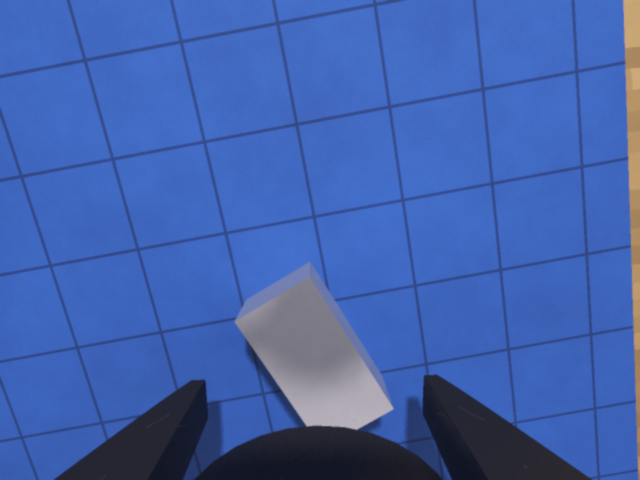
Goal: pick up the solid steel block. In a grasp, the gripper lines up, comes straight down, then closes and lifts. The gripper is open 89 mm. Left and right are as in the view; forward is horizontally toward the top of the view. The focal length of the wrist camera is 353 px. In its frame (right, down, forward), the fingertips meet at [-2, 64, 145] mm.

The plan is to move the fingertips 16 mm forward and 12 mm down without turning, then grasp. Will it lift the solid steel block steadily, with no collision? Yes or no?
Yes
